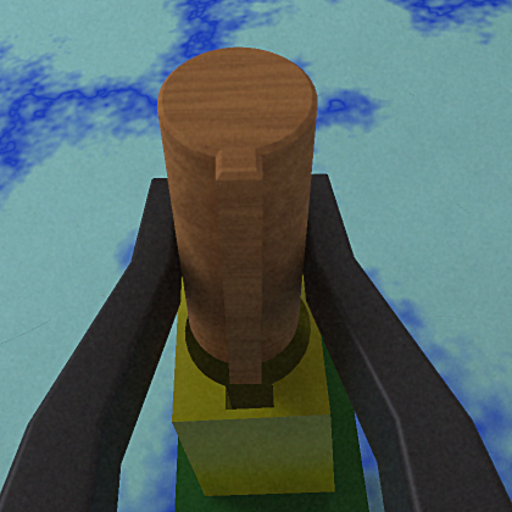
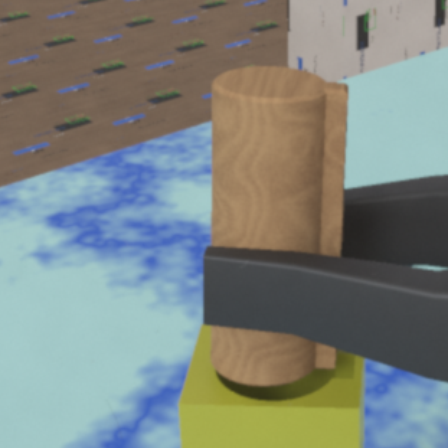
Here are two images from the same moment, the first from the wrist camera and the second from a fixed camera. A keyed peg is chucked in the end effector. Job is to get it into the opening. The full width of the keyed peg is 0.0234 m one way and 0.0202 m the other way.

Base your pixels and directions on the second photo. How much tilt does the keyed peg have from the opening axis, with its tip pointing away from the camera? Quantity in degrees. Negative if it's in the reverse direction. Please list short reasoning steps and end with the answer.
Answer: If it were straight, the keyed peg would be seen about 55° from end-on
It's seen about 60° from end-on
Its top leans 60 - 55 = 5° away from the camera, so its tip points towards the camera
So: -5
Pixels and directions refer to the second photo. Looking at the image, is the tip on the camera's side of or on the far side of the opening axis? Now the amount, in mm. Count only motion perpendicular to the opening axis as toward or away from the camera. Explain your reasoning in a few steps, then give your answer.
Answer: The second photo: tip at [264, 360], opening at [276, 364]
The first photo: tip at [243, 313], opening at [247, 326]
Let g be the gap along the axis, d the offset away from the second photo's camera, and s the offset to the right in the second photo
s ≈ -2.2 mm
In the second photo it looks 0.8 mm out along the axis: 0.82 g + 0.57 d = 0.8
In the first photo it looks -0.1 mm across the axis (right is positive): 1.0 d - 0.04 s = -0.1
Solving: g = 1.1 mm, d = -0.2 mm
So: Camera's side, 0.2 mm
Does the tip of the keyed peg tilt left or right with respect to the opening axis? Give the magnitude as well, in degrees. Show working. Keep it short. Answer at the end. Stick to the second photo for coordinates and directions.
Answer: Tip at [264, 360]
50 mm back along its center line: [270, 109]
If it were straight, that would be at [258, 118]
The difference has a component of 12.7 px right
At about 5.84 px/mm, that's 12.7 / 5.84 = 2.2 mm
Its top leans asin(2.2 / 50) = 3° that way, so its tip points left
So: Left, 3 degrees
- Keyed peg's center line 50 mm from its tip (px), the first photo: [237, 122]
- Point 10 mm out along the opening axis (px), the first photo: [240, 297]
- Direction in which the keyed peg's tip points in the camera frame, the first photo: [0.05, 0.72, 0.70]
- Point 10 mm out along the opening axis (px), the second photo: [275, 319]
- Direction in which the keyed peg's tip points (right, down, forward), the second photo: [-0.07, 0.93, 0.35]
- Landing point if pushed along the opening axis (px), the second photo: [265, 365]
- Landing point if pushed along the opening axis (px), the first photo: [244, 316]
